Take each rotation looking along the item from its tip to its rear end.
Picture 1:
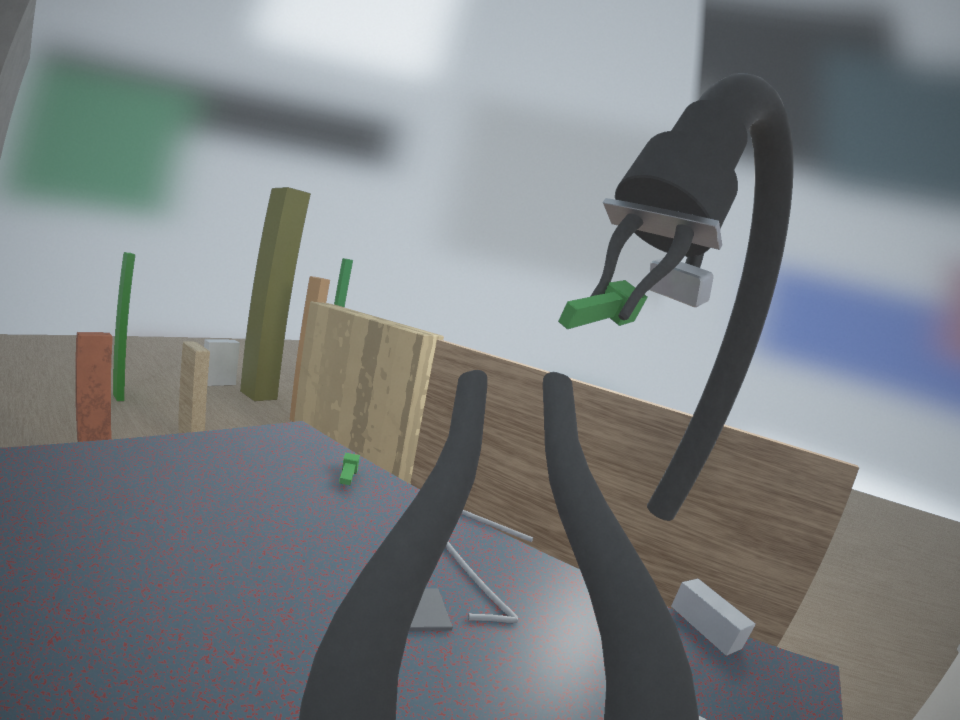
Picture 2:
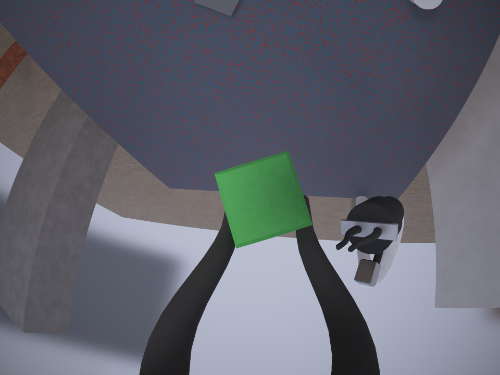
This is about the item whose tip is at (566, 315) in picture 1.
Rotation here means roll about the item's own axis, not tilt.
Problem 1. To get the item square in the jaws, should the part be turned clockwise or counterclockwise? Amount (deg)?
Counterclockwise, 19°
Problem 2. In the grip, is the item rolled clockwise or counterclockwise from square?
Clockwise
